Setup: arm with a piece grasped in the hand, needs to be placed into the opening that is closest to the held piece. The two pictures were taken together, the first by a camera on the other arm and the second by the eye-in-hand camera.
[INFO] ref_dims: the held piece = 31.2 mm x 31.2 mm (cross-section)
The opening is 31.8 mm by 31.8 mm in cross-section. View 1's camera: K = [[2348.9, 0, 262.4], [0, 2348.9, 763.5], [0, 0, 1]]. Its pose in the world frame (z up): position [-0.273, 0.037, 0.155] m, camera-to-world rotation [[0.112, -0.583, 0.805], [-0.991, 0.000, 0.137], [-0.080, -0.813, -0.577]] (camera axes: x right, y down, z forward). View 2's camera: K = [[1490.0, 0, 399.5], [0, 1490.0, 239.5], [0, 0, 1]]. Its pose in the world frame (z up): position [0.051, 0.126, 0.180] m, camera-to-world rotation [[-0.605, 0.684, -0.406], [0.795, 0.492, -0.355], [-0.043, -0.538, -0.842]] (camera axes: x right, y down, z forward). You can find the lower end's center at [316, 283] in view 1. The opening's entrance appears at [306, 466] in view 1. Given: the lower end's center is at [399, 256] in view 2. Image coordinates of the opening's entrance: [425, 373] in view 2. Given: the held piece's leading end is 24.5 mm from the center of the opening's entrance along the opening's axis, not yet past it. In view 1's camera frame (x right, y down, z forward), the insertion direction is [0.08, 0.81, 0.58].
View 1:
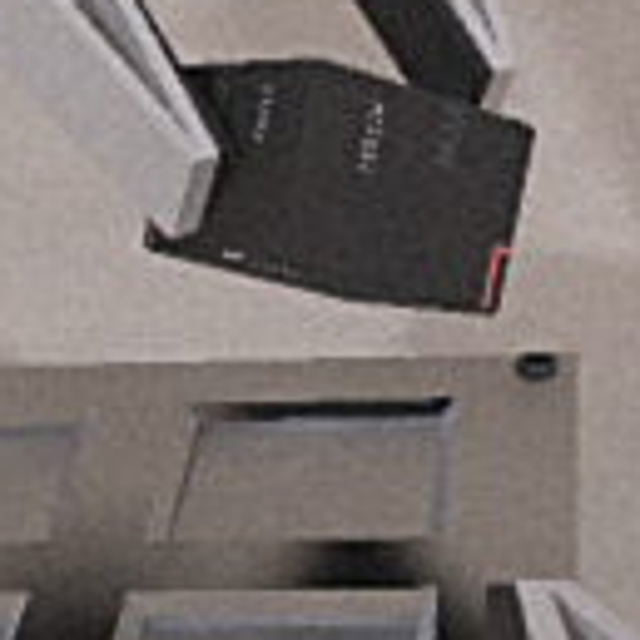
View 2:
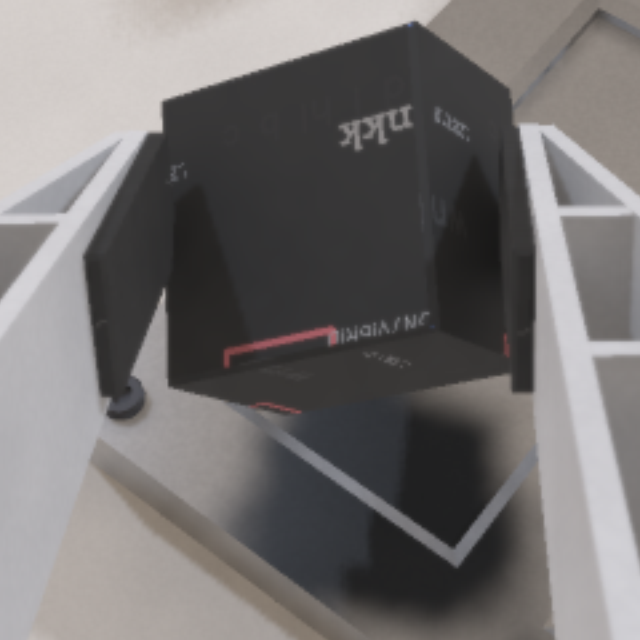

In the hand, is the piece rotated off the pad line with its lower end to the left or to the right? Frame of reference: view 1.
Left
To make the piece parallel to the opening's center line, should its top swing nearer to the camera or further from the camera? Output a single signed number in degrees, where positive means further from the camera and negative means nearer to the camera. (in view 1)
-28
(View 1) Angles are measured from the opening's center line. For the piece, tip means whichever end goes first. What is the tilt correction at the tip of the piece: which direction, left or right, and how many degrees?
Right, 16°
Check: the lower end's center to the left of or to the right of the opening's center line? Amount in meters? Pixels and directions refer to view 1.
Right, 0.003 m
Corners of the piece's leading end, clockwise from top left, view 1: [148, 252], [278, 262], [489, 316], [348, 302]
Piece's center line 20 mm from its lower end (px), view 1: [350, 114]
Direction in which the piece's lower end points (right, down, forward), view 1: [-0.20, 0.97, 0.13]
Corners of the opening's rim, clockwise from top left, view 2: [401, 223], [604, 348], [453, 544], [244, 398]
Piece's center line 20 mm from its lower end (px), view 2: [299, 211]
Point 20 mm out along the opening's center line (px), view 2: [420, 291]
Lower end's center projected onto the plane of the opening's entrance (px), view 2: [407, 359]
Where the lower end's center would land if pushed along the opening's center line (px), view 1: [329, 466]
